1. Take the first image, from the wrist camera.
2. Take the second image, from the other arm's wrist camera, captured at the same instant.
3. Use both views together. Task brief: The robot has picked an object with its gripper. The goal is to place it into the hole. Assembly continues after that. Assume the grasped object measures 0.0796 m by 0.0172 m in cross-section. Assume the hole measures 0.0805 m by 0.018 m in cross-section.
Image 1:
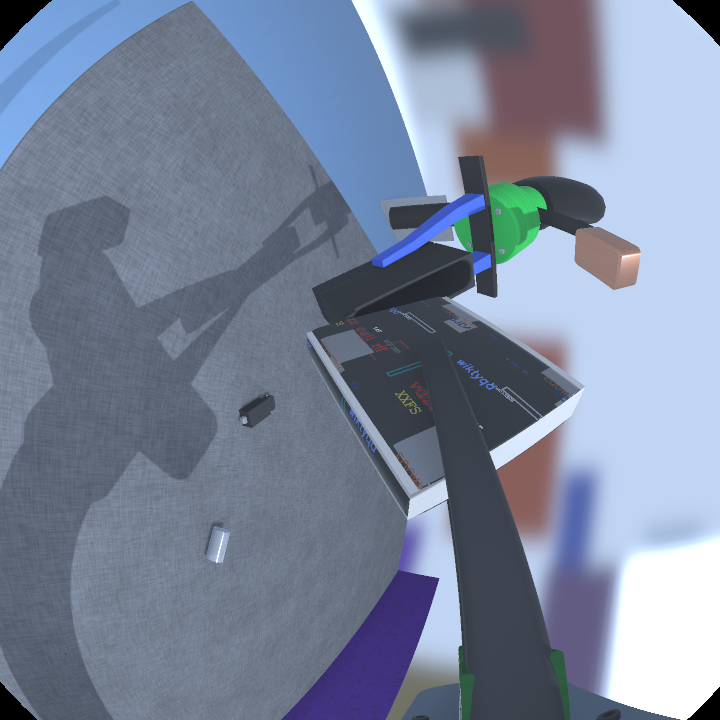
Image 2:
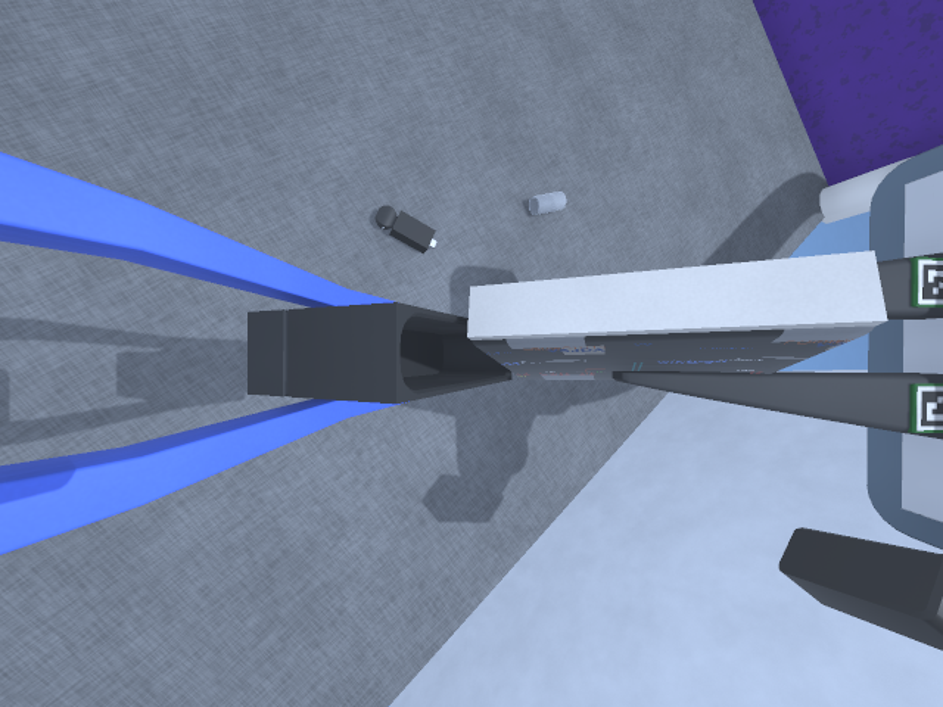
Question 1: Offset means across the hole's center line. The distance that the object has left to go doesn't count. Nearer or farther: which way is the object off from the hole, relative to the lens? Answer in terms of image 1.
Nearer

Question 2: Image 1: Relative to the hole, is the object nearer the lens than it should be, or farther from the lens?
Nearer

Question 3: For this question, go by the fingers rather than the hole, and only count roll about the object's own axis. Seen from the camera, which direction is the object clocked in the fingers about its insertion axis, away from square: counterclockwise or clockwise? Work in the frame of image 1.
clockwise

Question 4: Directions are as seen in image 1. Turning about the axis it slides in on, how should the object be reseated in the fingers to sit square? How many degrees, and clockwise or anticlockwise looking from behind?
12 degrees anticlockwise

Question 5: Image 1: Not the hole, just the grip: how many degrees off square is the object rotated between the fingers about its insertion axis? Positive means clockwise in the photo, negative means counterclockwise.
12°

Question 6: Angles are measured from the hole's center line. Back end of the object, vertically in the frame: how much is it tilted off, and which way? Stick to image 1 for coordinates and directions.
3°, down

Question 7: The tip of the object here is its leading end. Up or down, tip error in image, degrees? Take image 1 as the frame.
Up 3°

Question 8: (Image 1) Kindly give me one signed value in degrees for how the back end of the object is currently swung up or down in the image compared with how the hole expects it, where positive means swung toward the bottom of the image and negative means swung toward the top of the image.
+3°

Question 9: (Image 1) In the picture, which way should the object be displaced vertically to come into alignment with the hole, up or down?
Up

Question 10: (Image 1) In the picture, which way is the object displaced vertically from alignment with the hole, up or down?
Down

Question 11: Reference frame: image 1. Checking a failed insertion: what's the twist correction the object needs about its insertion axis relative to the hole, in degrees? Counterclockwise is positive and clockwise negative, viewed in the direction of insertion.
12°
